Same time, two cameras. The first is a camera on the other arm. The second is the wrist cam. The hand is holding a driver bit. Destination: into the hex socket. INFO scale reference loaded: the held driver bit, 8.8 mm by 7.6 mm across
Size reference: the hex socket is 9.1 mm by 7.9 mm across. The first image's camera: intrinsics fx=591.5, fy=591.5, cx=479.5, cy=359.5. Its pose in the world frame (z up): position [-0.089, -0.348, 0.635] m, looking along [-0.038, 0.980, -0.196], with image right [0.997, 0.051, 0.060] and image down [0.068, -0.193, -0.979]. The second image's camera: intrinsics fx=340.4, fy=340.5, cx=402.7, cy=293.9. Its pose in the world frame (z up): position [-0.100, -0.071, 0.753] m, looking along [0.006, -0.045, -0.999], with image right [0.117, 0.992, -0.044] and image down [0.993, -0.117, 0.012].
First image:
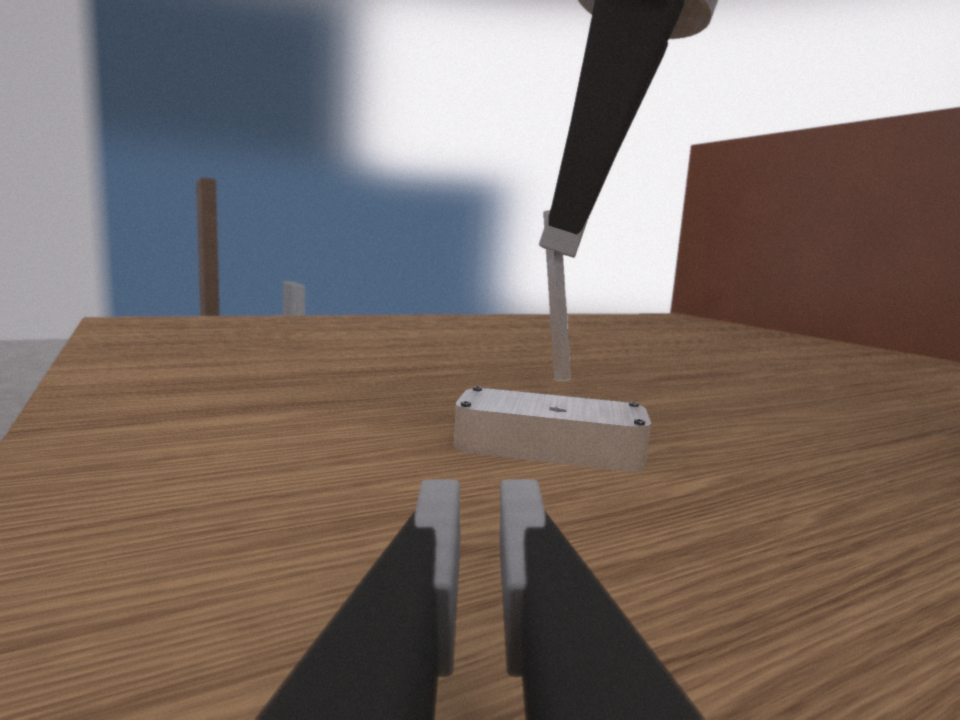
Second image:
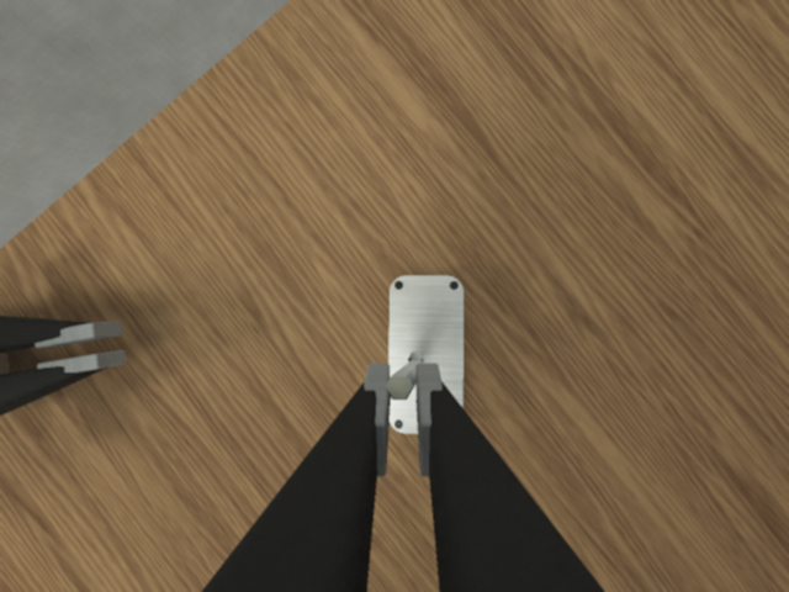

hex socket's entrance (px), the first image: (557, 409)
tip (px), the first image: (562, 379)
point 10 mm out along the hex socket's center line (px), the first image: (559, 388)
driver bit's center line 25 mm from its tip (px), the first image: (559, 326)
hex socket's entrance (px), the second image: (416, 359)
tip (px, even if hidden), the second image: (416, 367)
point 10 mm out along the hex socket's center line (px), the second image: (416, 363)
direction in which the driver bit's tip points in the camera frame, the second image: [0.10, 0.13, 0.99]
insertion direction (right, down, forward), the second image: [0.04, -0.01, 1.00]
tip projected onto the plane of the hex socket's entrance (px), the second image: (416, 361)
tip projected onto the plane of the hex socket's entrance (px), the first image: (560, 409)

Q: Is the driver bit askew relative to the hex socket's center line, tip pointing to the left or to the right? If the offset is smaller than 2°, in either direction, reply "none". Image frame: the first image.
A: right

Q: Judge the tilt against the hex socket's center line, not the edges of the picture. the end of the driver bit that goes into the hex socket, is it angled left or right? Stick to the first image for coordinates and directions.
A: right

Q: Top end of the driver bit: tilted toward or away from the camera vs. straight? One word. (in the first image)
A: toward

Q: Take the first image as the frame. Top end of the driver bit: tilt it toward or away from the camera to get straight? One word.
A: away

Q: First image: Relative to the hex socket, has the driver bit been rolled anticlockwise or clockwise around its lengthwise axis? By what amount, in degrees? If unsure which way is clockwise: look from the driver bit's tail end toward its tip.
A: 0°

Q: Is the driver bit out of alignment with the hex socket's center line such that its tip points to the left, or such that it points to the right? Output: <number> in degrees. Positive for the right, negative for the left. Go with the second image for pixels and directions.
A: 3
